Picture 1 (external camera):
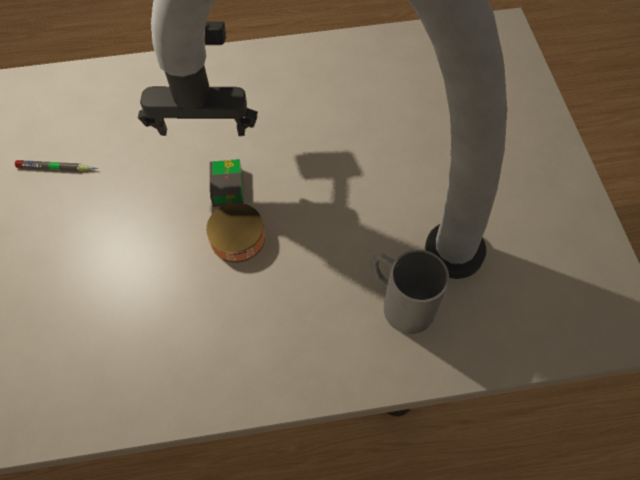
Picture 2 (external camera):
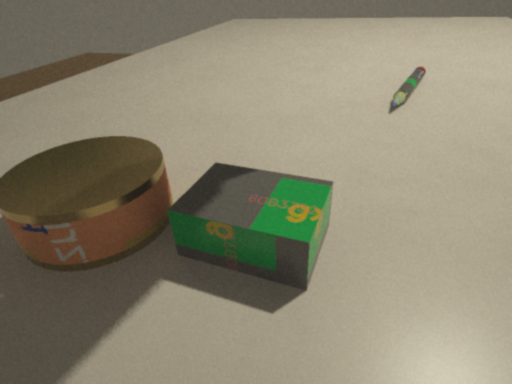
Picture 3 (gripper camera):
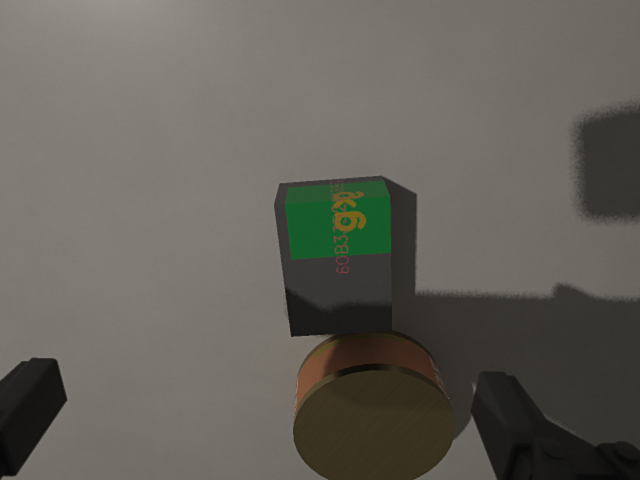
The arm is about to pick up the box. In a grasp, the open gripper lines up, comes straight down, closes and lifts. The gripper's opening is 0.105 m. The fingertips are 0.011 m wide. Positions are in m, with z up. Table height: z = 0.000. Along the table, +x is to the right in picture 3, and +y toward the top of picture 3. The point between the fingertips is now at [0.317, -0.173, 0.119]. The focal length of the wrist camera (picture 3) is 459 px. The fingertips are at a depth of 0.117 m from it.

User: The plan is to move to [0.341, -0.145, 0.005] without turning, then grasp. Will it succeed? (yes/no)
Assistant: no

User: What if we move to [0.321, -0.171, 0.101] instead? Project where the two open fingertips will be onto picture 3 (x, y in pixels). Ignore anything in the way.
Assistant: [107, 328] and [468, 340]

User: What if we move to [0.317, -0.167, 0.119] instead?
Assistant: [57, 360] and [477, 373]
